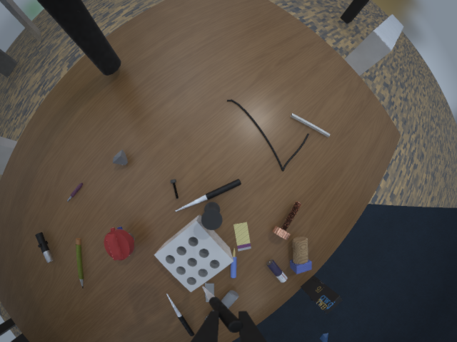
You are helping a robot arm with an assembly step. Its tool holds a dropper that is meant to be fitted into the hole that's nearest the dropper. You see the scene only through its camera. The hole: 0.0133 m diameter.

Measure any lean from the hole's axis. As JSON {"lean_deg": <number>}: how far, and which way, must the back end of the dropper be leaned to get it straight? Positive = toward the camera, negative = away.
{"lean_deg": -16.7}

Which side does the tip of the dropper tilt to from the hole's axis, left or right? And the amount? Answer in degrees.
left, 11.9 degrees

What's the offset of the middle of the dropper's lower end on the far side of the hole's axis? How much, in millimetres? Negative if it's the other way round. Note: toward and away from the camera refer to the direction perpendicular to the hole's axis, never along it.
4.4

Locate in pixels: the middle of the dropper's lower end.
(202, 286)

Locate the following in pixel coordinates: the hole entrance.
(202, 273)

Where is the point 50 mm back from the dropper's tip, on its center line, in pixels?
(212, 299)

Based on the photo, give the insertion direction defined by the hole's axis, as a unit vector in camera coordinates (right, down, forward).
[-0.08, 0.09, 0.99]

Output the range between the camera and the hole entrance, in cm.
26.0 cm

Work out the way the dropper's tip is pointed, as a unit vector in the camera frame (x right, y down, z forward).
[-0.32, 0.33, 0.89]

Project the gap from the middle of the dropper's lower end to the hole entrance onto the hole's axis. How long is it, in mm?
Unclear at this size: roughly 12 to 39 mm. A closer look would help.

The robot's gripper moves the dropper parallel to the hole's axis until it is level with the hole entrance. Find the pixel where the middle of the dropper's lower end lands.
(203, 275)

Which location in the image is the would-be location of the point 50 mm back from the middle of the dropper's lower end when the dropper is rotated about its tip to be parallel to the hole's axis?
(200, 311)
